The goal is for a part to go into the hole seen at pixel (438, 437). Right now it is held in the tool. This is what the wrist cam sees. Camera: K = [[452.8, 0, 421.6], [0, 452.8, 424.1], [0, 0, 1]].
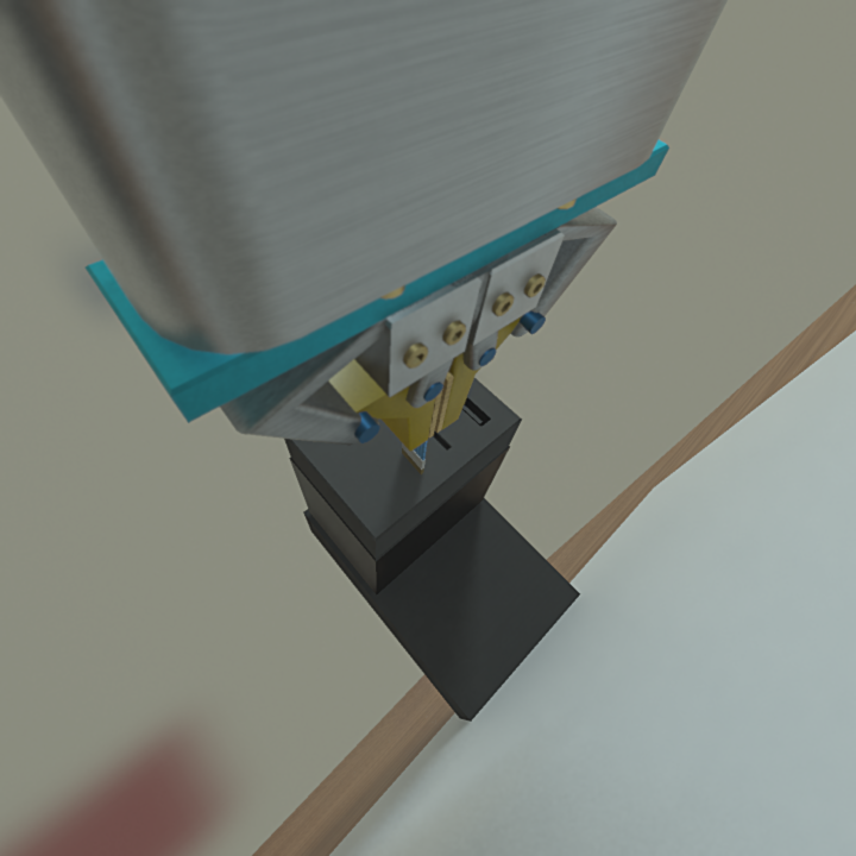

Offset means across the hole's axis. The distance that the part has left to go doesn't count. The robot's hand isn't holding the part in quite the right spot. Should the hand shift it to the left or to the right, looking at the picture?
It should shift it to the right.
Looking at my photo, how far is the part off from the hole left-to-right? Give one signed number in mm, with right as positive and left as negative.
-6.7 mm
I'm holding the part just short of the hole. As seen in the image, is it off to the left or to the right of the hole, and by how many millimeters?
To the left, 6.7 mm
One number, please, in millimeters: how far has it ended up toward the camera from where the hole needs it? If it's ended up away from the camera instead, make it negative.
+10.9 mm
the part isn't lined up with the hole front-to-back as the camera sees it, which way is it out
forward, toward the camera
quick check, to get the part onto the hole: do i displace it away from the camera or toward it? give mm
away from the camera, 10.9 mm
